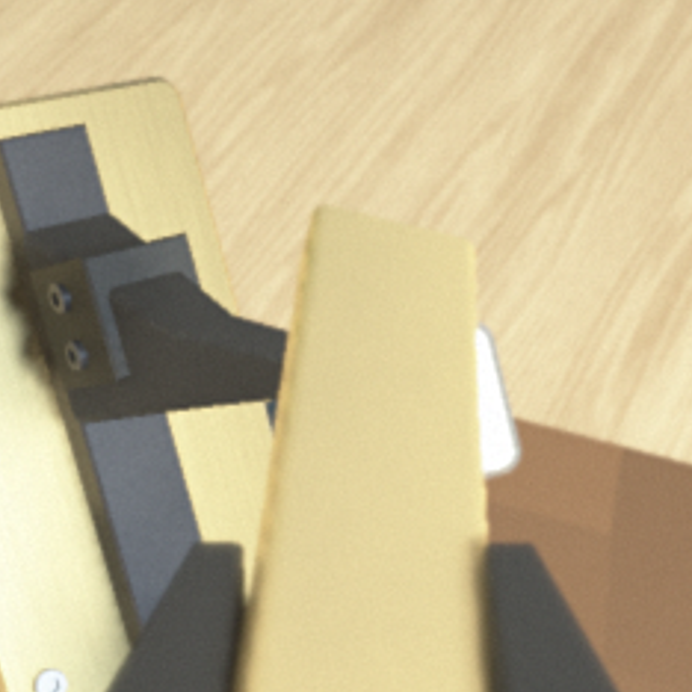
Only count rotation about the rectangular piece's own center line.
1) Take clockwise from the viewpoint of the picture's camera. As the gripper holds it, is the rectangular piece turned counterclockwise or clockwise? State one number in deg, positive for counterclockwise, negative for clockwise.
-13
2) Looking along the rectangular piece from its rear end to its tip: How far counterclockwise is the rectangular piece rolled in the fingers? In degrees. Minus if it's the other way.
-13
